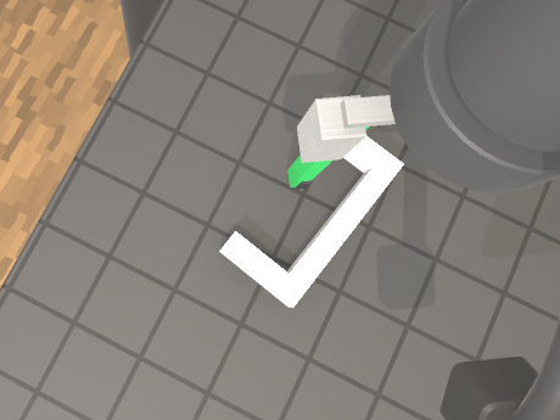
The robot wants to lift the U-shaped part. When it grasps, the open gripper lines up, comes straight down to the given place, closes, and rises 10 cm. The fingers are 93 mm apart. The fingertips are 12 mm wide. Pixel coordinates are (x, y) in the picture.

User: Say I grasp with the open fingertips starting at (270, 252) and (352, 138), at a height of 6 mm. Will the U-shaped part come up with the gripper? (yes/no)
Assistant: no
